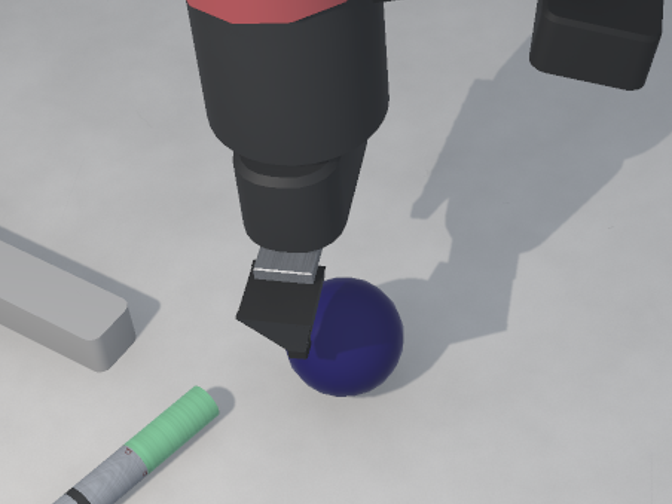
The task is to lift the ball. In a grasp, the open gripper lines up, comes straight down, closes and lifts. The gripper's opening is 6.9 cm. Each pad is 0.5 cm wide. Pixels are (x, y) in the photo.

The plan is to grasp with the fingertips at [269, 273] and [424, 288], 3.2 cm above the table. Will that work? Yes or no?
No
